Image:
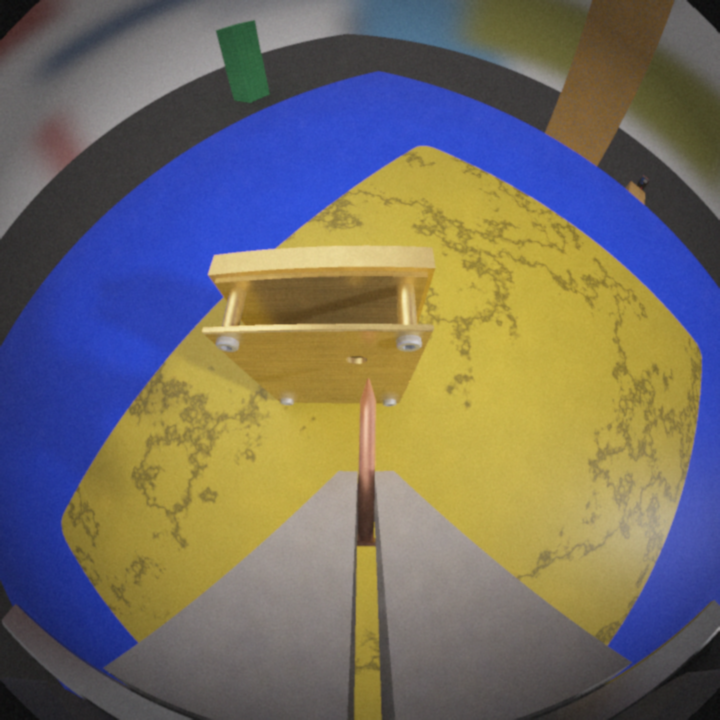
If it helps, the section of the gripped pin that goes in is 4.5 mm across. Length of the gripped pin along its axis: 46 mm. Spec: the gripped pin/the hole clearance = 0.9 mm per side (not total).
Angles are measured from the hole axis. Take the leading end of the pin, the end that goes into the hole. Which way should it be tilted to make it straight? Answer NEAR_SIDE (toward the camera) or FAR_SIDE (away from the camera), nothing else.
NEAR_SIDE
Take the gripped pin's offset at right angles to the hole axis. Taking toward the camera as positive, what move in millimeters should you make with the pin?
1.3 mm
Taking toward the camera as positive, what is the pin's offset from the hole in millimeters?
-1.3 mm
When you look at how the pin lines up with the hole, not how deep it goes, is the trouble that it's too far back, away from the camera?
Yes
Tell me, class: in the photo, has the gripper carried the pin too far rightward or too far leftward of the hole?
It has carried it too far rightward.
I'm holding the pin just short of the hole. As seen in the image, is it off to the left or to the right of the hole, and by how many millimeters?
To the right, 3.4 mm
